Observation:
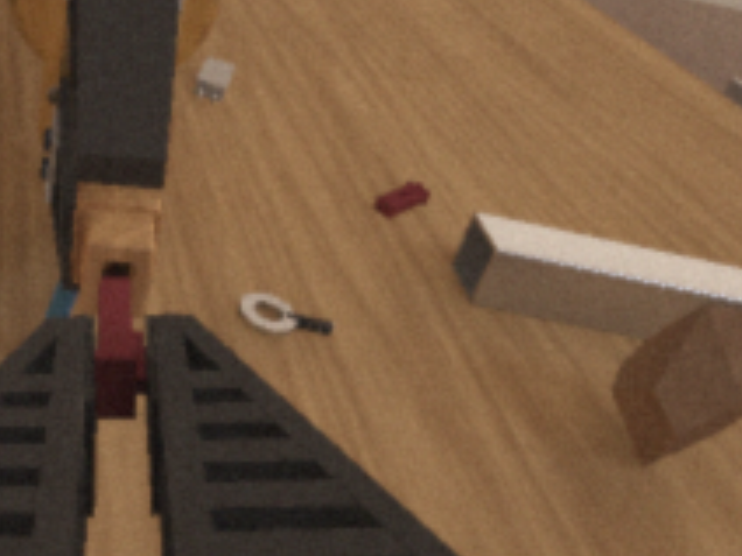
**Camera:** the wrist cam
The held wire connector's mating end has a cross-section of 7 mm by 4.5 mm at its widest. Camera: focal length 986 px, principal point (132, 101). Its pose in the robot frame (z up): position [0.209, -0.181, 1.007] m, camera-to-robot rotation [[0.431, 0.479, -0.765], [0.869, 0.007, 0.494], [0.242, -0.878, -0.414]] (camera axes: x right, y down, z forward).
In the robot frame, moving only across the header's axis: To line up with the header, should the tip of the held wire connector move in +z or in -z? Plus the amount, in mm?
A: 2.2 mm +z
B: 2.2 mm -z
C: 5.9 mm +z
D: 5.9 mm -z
B
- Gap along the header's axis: 7.8 mm

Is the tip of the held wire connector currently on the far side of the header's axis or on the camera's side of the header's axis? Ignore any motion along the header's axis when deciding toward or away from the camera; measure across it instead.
Camera's side

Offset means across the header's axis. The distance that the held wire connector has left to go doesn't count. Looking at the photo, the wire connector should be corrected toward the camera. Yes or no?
No

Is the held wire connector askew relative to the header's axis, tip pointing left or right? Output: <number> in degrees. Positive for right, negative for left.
0.0

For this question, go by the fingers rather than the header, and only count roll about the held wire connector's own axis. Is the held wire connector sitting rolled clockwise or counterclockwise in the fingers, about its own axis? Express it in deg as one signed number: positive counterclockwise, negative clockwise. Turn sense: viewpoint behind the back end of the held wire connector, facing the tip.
0.0
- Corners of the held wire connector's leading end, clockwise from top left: (98, 277), (130, 276), (130, 320), (99, 321)

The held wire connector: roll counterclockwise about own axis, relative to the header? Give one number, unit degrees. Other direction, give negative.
7.3

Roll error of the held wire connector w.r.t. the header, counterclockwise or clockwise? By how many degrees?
Counterclockwise, 7.3°
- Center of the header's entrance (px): (116, 282)
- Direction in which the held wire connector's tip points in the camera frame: [-0.02, -0.27, 0.96]

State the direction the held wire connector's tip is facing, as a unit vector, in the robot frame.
[-0.88, 0.45, -0.17]

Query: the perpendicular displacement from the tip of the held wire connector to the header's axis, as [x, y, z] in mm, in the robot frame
[0.5, 0.7, -2.2]

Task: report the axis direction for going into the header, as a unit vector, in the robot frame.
[-0.90, 0.43, -0.05]
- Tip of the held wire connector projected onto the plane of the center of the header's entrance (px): (114, 269)
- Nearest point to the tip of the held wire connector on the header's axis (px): (117, 312)

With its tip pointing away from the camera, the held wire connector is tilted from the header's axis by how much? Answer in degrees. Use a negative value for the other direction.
7.0

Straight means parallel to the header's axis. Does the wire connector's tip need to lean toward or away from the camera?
It needs to lean toward the camera.
